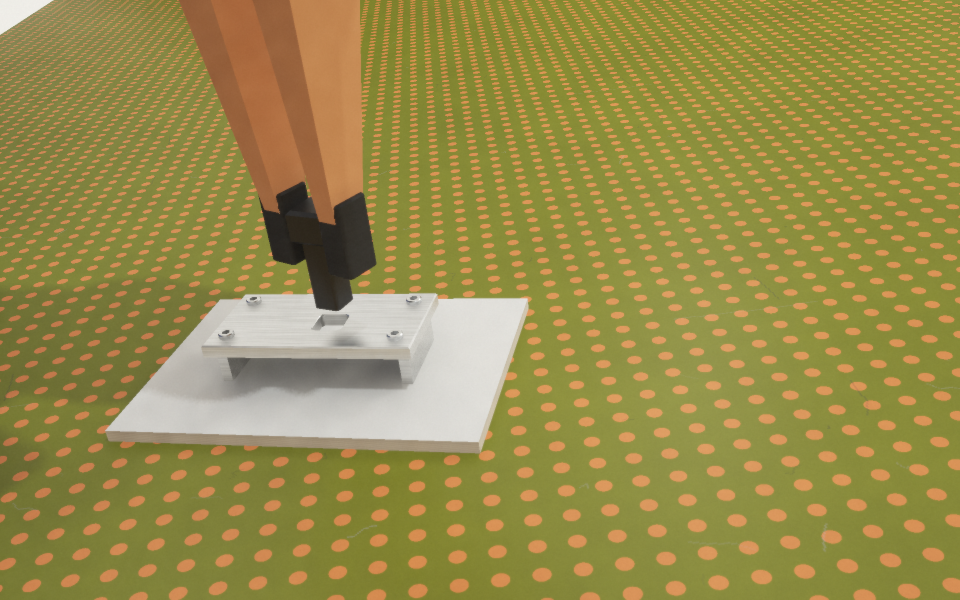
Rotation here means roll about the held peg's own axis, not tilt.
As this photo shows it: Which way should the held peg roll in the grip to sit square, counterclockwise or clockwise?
Clockwise
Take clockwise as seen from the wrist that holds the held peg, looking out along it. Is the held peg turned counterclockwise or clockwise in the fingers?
Counterclockwise
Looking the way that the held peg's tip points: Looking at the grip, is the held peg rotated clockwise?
No
